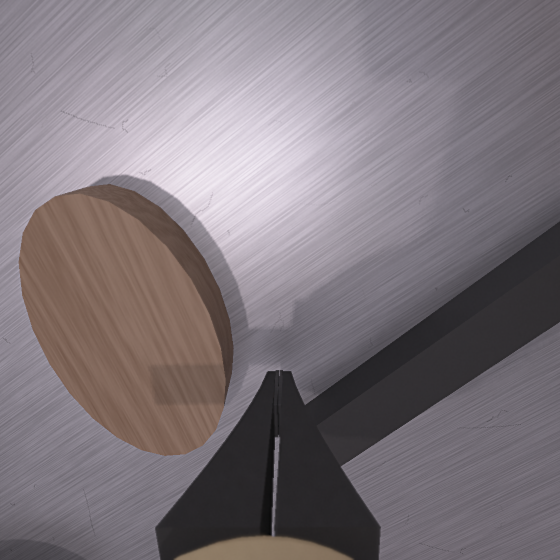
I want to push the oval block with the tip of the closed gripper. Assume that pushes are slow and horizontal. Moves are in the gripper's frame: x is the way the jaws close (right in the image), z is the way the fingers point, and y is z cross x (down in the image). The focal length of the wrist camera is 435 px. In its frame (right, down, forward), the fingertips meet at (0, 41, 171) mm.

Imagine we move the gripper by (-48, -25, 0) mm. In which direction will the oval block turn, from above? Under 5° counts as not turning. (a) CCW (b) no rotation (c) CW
b

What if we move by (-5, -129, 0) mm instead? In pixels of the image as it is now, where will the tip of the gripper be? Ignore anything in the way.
(247, 8)

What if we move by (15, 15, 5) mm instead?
(317, 409)

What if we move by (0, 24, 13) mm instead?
(282, 416)

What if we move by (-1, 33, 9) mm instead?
(279, 437)
